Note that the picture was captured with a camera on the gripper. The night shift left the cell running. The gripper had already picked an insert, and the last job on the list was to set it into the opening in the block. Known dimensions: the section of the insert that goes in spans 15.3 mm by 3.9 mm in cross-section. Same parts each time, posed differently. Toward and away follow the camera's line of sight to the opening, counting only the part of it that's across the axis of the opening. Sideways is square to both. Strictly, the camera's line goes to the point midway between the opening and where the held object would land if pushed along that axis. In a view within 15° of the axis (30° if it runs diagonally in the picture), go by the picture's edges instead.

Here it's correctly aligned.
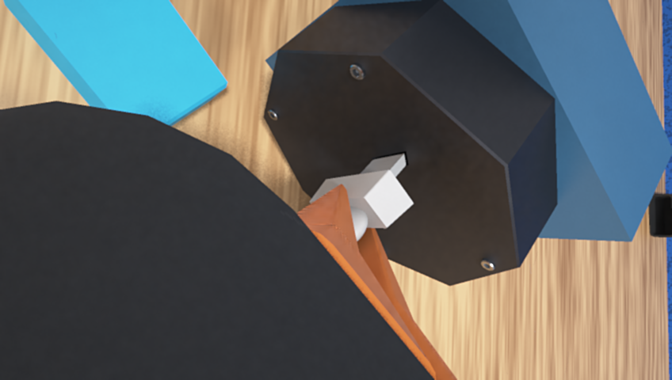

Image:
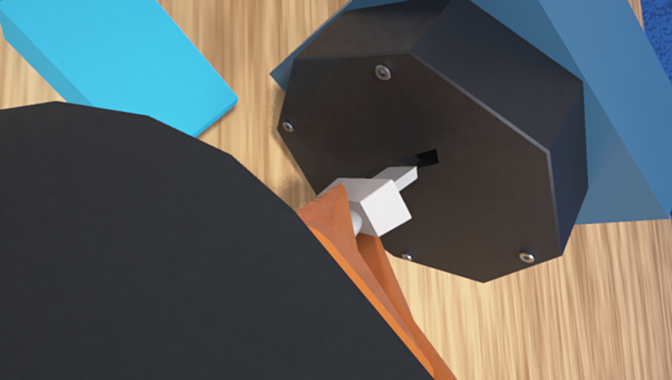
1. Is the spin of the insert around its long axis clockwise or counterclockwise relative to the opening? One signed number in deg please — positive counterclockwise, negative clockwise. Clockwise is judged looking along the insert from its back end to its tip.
-2
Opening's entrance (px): (420, 160)
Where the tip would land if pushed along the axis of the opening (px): (412, 161)

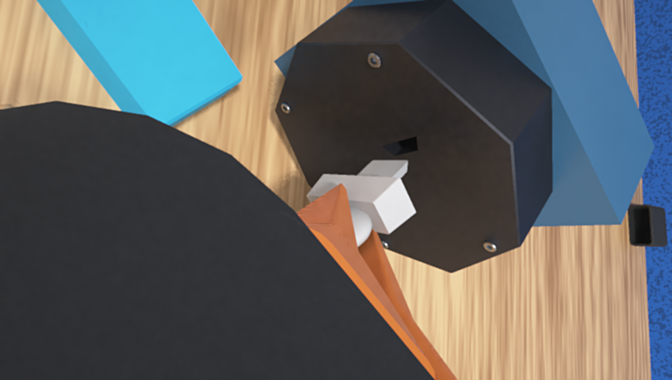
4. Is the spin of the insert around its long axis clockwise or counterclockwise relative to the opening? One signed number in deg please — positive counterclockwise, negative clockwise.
-10
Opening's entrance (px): (401, 147)
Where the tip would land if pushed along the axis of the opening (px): (410, 145)

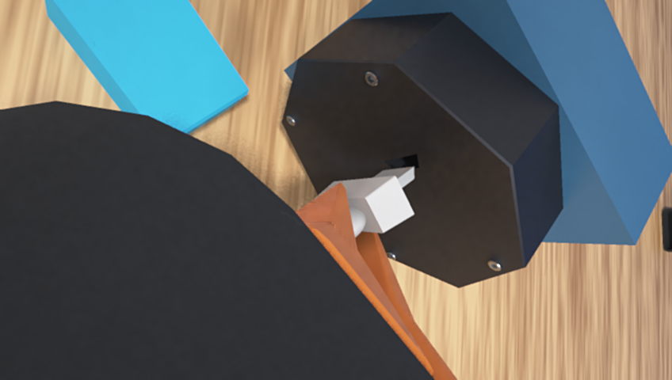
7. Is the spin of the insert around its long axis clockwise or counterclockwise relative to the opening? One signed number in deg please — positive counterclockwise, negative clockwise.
-2
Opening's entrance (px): (403, 163)
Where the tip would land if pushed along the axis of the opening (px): (412, 161)

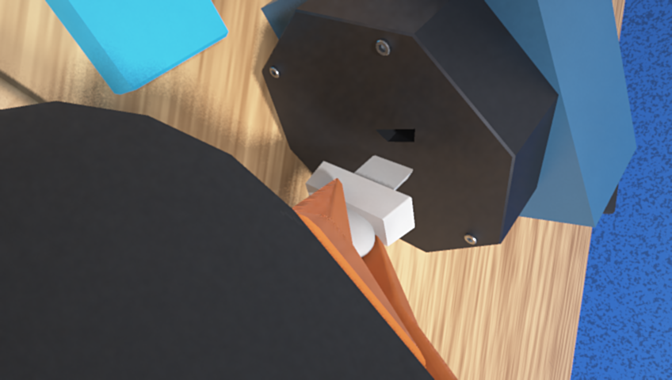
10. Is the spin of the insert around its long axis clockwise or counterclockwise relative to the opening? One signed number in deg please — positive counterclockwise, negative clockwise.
-18
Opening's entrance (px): (397, 135)
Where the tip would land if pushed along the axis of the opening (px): (409, 149)

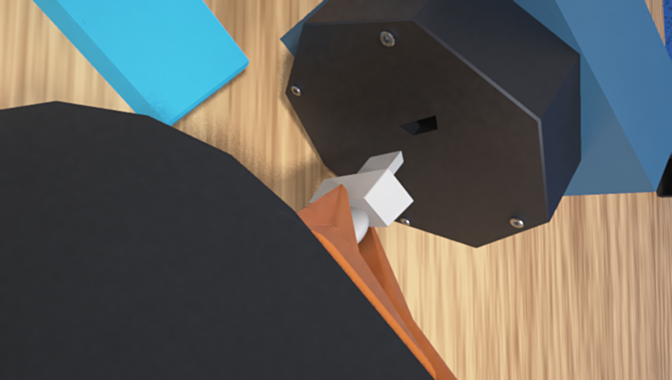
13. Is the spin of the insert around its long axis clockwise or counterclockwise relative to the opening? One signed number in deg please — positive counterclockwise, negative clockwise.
0
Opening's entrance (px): (420, 126)
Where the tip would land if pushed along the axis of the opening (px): (413, 127)
